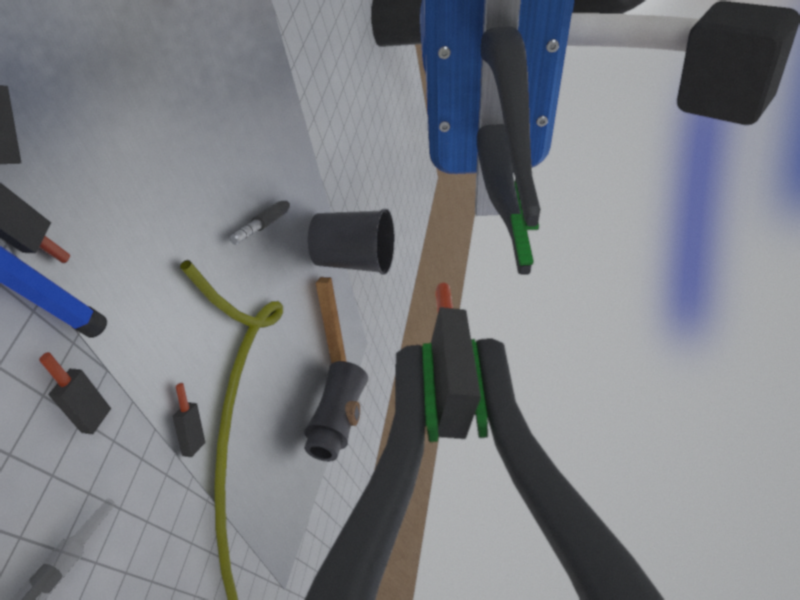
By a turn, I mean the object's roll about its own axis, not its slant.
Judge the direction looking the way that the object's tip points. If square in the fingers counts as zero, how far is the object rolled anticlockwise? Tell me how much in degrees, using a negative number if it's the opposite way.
-15
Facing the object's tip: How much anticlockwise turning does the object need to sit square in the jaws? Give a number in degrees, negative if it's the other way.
-15
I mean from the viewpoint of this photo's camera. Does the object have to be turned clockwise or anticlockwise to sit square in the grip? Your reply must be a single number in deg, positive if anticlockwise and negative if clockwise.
+15
